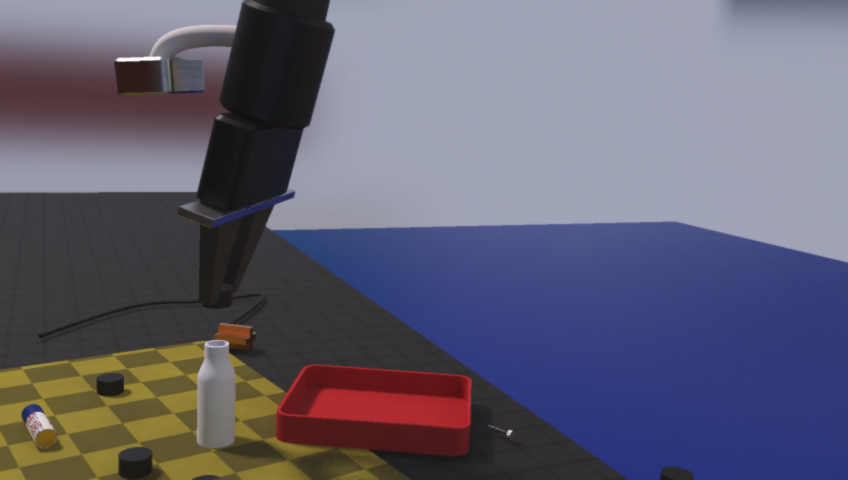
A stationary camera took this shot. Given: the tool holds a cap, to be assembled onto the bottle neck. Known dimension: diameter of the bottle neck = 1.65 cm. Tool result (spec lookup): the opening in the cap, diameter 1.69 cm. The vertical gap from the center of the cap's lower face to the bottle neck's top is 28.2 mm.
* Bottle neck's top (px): x=217, y=343
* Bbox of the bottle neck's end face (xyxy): [204, 339, 229, 347]
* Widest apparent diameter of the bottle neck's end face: 24 px
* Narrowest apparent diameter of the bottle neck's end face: 7 px
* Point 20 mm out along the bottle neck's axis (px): x=217, y=315
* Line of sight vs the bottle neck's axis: 72°
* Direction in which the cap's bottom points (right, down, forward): [-0.05, 0.98, 0.21]
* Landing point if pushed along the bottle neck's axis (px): x=216, y=343
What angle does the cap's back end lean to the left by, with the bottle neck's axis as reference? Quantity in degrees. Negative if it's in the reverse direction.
1
